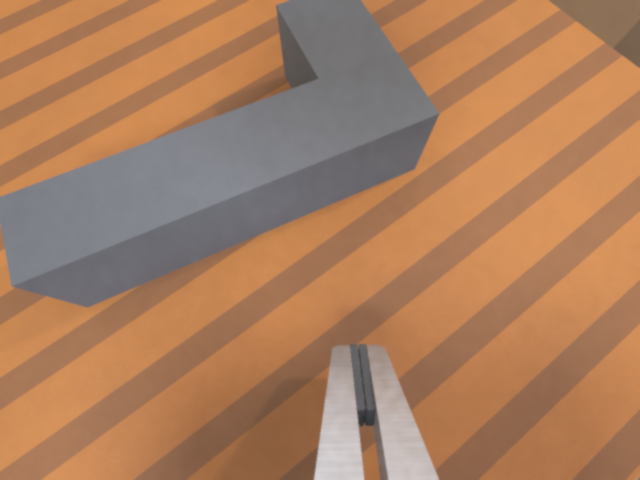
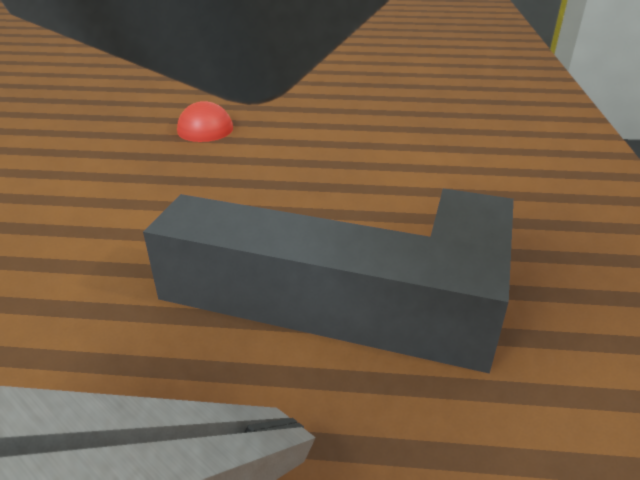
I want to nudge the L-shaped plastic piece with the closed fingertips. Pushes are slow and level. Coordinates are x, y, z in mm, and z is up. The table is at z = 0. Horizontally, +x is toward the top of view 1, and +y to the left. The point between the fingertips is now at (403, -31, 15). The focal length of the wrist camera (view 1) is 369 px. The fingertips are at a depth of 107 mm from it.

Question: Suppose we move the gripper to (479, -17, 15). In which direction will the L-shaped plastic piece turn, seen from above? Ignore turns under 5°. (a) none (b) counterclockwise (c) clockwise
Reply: b

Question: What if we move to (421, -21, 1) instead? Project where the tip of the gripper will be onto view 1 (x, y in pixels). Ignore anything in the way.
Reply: (322, 298)

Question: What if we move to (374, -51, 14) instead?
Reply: (439, 466)
